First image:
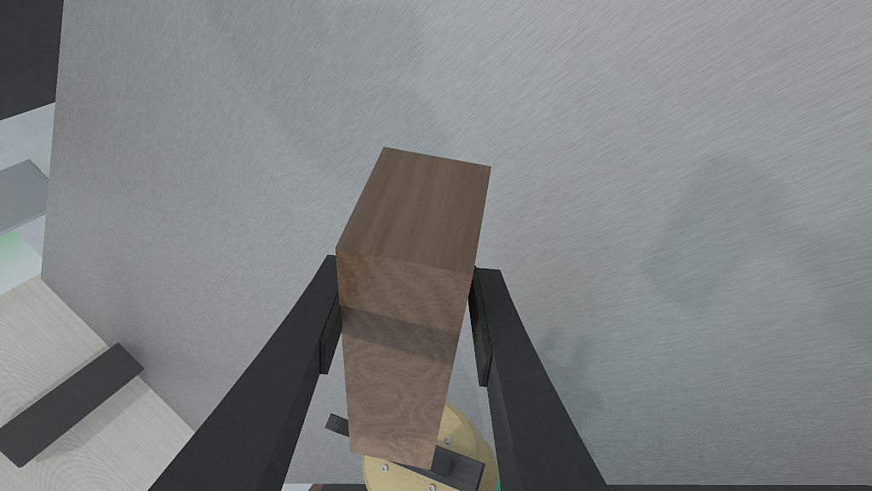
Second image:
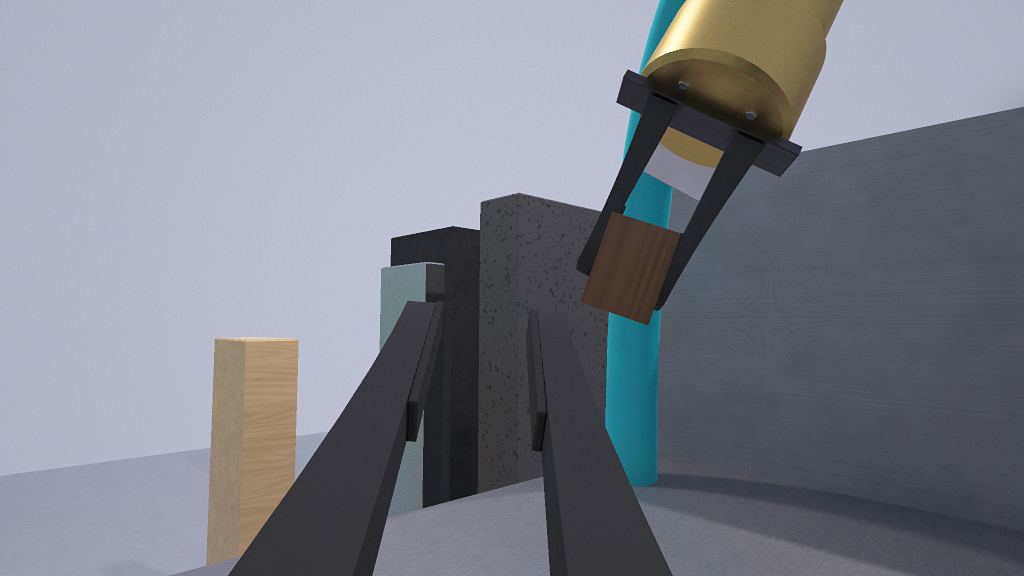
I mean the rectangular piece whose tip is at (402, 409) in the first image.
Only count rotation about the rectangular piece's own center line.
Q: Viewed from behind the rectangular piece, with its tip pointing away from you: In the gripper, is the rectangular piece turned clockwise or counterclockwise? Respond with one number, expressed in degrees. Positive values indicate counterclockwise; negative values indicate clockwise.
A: -8.4

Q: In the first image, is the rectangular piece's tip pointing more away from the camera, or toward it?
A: away

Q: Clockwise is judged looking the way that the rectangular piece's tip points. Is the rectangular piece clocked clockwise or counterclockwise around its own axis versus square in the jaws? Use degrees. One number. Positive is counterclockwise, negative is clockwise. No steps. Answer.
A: -8.4

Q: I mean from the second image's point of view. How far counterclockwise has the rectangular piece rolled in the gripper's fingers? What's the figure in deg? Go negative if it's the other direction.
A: 8.4
